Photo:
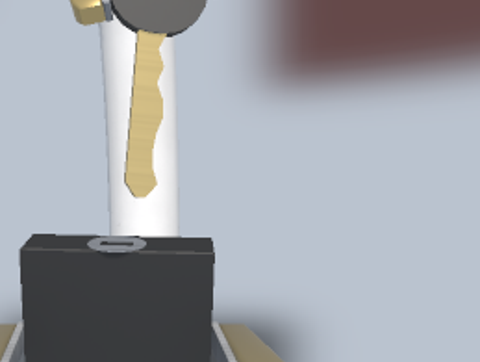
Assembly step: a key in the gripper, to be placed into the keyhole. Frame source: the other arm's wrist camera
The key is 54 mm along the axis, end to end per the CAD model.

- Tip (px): (139, 197)
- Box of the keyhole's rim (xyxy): [99, 241, 133, 245]
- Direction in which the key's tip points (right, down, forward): [-0.08, 1.00, 0.04]
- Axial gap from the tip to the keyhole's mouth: 11 mm
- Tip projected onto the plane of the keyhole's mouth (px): (139, 246)
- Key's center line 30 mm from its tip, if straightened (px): (140, 45)
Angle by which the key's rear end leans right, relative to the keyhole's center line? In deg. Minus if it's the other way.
5
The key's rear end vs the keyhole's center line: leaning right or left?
Right
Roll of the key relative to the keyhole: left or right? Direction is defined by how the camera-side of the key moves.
Right
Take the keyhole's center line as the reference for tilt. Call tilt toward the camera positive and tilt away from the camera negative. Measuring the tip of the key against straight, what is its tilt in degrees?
+14°
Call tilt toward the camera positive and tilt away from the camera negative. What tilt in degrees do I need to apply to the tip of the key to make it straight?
-14°
